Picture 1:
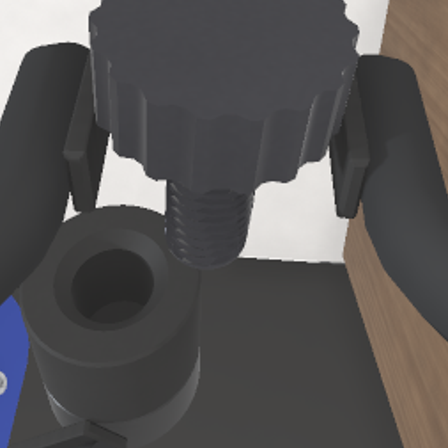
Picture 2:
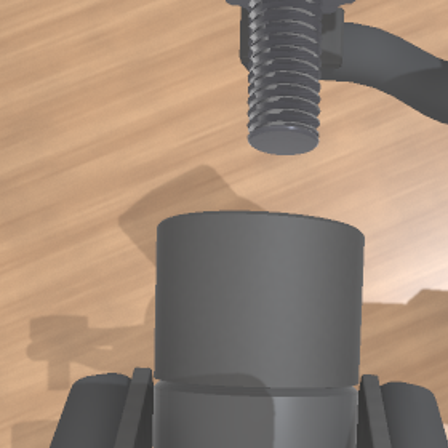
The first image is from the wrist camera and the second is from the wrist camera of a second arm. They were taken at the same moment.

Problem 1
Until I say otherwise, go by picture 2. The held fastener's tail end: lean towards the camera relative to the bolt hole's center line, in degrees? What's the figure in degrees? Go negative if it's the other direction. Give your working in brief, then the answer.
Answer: Tip at [283, 143]
10 mm back along its center line: [284, 68]
If it were straight, that would be at [285, 67]
The difference has a component of 1.5 px away from the camera
At about 3.25 px/mm, that's 1.5 / 3.25 = 0.5 mm
Its tail end leans asin(0.5 / 10) = 3° that way, so its tip points towards the camera
So: -3
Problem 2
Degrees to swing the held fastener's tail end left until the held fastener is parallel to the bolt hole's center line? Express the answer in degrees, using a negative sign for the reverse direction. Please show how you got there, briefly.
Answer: Tip at [283, 143]
10 mm back along its center line: [284, 68]
If it were straight, that would be at [285, 67]
The difference has a component of 1.0 px left
At about 7.47 px/mm, that's 1.0 / 7.47 = 0.1 mm
Its tail end leans asin(0.1 / 10) = 1° that way, so its tip points right
So: -1
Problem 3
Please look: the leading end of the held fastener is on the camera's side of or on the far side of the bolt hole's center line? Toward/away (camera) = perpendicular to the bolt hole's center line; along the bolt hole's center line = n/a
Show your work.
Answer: Picture 2: tip at [283, 143], bolt hole at [262, 231]
Picture 1: tip at [206, 234], bolt hole at [111, 276]
Let g be the gap along the axis, d the offset away from picture 2's camera, and s the offset to the right in picture 2
s ≈ 2.3 mm
In picture 2 it looks 11.6 mm out along the axis: 0.99 g - 0.17 d = 11.6
In picture 1 it looks 11.4 mm across the axis (right is positive): 0.96 d - 0.28 s = 11.4
Solving: g = 13.9 mm, d = 12.5 mm
So: far side
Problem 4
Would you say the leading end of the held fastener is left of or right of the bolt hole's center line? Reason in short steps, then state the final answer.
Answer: Tip at [283, 143], bolt hole at [262, 231]
Gap along the axis ≈ 13.9 mm
Pushed straight in, it lands at [280, 248]
Its miss has a component of 18.4 px right
Scale that way ≈ 7.94 px/mm
Offset = 18.4 / 7.94 = 2.3 mm
So: right
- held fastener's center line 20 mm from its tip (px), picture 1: [217, 117]
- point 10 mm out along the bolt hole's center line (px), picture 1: [105, 233]
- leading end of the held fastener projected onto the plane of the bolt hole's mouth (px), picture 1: [204, 295]
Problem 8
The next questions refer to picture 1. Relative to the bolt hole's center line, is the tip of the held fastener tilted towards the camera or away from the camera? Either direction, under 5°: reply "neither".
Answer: neither
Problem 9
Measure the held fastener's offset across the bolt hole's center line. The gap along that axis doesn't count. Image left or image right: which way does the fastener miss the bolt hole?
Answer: Image right
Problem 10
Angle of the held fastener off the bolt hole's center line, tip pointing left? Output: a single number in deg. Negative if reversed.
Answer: +3
